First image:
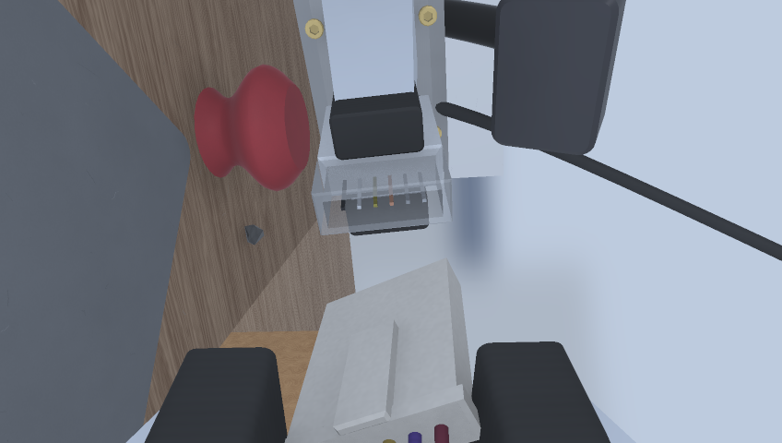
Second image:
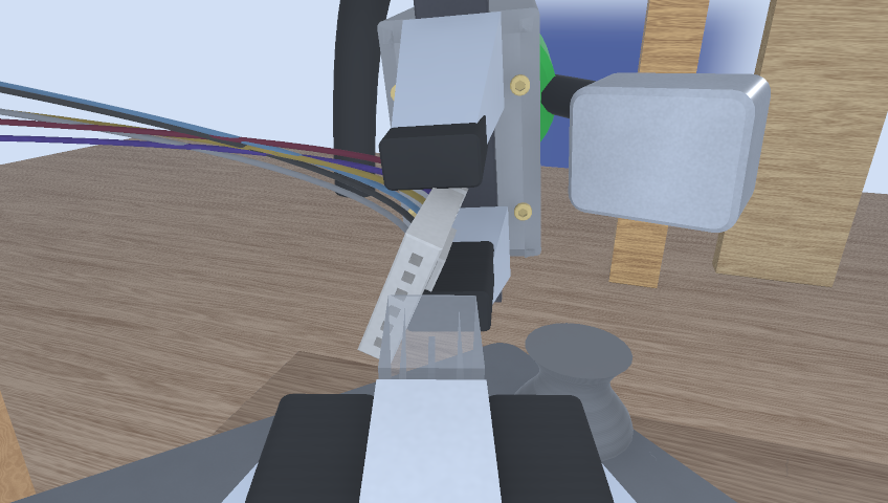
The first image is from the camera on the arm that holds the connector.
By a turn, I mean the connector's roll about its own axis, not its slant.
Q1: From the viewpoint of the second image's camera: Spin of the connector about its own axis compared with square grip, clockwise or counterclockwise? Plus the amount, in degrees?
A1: Clockwise, 27°
